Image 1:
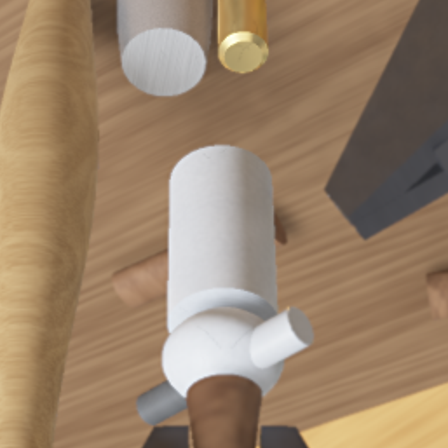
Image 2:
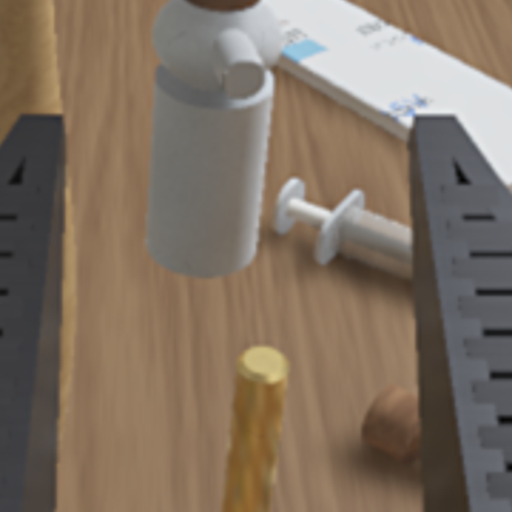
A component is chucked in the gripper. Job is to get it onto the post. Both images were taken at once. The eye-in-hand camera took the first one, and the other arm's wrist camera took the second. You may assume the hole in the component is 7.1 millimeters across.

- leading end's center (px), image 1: (221, 182)
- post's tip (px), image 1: (243, 56)
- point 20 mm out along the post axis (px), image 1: (246, 167)
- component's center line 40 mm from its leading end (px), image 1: (224, 430)
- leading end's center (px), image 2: (200, 245)
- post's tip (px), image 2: (263, 360)
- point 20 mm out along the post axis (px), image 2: (279, 230)
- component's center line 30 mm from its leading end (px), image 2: (217, 33)
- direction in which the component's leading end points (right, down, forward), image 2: [-0.07, 0.83, 0.56]
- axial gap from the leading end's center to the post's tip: 11.0 mm
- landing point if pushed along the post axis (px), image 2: (195, 313)
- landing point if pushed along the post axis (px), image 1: (220, 125)
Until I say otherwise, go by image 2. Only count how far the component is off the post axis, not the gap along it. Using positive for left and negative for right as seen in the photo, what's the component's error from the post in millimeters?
+9.2 mm
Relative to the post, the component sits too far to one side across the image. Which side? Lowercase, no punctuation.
left
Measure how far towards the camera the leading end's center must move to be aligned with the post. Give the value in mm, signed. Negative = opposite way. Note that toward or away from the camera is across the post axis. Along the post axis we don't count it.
+7.7
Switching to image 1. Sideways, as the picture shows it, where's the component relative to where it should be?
Too far left
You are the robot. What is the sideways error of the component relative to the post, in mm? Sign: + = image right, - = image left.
-3.3 mm
